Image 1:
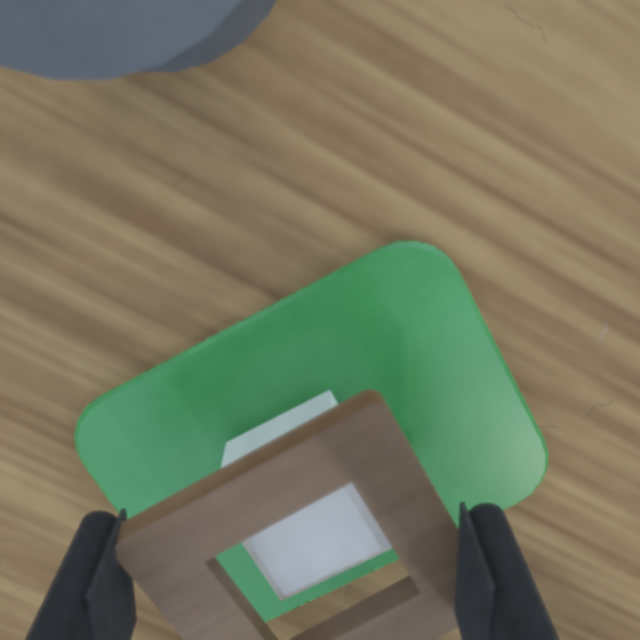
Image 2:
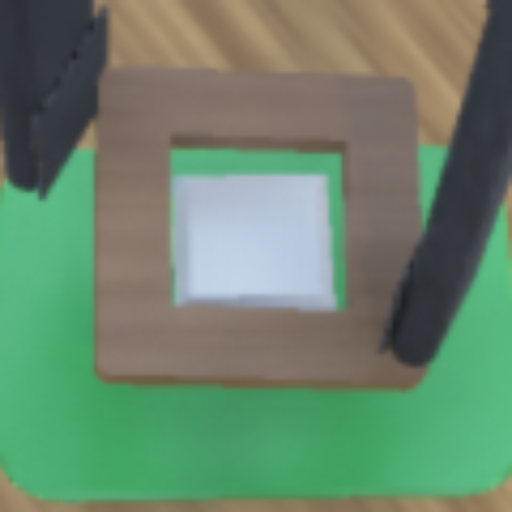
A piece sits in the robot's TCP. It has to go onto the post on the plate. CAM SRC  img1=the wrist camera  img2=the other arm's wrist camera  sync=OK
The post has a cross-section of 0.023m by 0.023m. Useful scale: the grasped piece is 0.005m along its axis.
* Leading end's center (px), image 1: (312, 557)
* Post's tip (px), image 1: (306, 531)
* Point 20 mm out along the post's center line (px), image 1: (306, 609)
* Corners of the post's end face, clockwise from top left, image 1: (229, 512), (328, 463), (381, 549), (285, 595)
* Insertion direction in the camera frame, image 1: [-0.02, -0.31, 0.95]
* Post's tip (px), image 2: (253, 237)
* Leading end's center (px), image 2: (255, 233)
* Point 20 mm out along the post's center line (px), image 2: (261, 168)
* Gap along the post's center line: 0.5 cm
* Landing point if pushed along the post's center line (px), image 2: (253, 249)
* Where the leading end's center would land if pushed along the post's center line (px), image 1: (311, 540)

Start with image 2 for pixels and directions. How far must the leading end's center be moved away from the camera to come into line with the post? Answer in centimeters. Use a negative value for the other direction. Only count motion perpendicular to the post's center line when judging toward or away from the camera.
0.2

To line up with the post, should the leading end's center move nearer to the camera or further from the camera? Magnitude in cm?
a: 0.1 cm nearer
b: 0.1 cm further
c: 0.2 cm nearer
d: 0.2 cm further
d

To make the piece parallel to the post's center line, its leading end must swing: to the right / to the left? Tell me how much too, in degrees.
Right, 6°

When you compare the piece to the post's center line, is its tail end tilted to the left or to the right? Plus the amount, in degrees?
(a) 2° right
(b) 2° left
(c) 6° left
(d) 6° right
d

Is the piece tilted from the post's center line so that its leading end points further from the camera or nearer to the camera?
Further

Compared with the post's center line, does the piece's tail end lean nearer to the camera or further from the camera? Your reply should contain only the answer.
Nearer

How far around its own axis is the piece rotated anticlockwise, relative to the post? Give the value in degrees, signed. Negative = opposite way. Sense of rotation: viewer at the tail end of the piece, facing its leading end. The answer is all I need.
-1

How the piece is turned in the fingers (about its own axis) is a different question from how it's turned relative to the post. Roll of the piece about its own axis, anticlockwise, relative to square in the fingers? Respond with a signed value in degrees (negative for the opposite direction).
27

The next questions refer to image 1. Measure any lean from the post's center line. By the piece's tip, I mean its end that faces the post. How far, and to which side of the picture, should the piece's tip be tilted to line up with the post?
8° to the right
